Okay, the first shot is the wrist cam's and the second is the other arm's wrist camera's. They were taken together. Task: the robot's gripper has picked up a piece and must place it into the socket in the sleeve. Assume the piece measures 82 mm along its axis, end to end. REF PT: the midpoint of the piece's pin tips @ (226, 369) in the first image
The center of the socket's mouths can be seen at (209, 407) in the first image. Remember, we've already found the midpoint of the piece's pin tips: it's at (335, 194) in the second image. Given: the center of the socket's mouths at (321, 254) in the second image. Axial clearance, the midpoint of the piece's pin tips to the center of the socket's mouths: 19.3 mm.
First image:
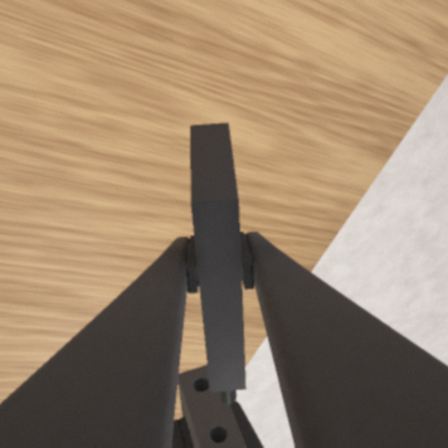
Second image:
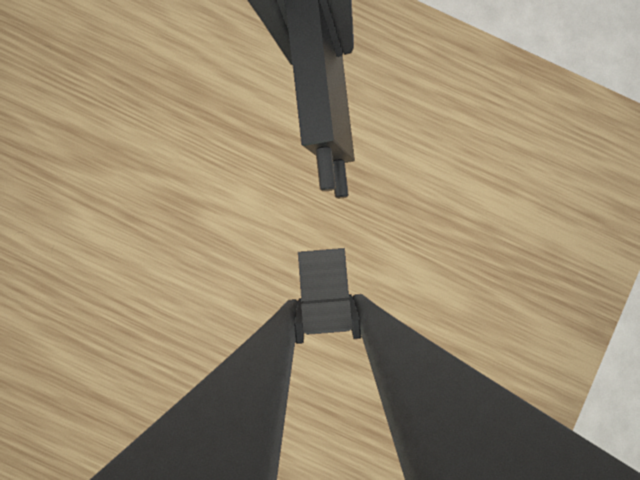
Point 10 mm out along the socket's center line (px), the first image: (207, 388)
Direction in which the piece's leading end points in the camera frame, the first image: [0.06, 0.84, 0.55]
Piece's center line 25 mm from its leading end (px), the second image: (327, 120)
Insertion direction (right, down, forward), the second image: [0.08, 0.99, -0.13]
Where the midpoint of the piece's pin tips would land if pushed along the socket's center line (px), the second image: (340, 252)
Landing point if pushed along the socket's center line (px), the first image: (228, 407)
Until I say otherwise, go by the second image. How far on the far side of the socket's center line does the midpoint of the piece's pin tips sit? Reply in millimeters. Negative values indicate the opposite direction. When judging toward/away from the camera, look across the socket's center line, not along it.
-2
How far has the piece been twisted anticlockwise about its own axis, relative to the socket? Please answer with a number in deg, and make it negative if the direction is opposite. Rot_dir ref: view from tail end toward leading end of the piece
-15.8
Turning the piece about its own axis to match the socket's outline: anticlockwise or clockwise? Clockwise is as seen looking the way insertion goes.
Anticlockwise
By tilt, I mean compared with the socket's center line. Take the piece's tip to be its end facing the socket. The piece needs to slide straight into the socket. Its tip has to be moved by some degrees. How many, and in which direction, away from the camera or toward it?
3.6 degrees, toward the camera.
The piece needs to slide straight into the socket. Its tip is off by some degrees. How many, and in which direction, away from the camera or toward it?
3.6 degrees, away from the camera.
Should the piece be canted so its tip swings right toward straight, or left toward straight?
Left
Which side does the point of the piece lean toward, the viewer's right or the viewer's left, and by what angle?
The viewer's right, 1.6°
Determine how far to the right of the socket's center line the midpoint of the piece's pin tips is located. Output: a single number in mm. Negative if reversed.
6
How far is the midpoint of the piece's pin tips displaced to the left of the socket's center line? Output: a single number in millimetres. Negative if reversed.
-6
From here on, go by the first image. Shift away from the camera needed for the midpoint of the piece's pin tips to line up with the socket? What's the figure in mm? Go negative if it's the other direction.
0
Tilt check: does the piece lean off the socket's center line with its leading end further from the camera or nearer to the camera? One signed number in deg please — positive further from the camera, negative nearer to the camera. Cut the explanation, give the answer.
3.8
